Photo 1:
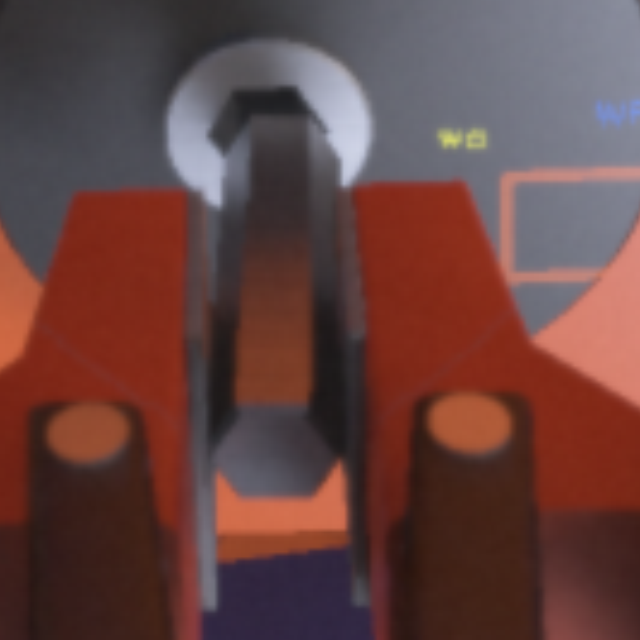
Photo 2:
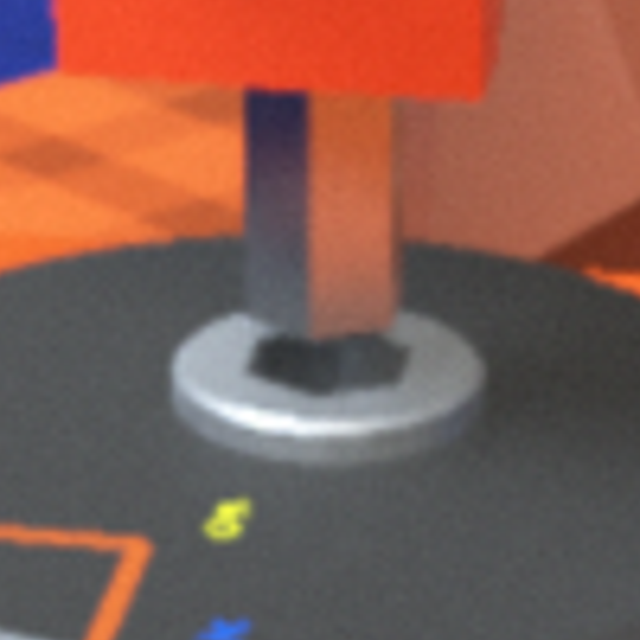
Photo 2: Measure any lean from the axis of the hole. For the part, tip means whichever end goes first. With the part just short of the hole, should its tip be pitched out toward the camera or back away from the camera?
Back away from the camera
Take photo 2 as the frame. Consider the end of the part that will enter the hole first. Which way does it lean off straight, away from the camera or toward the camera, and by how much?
Toward the camera, 3°
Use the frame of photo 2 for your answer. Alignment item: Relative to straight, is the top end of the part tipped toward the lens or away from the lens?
The top end is tipped 3° away from the lens.
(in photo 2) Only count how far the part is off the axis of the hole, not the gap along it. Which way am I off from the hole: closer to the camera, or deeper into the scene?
Closer to the camera.
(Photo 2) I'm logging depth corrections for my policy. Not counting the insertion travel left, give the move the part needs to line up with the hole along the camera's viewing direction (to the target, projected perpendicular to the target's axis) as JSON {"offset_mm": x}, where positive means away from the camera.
{"offset_mm": 1.1}
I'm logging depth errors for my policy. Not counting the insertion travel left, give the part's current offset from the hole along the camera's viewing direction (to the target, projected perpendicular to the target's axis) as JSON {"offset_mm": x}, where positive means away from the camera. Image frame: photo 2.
{"offset_mm": -1.1}
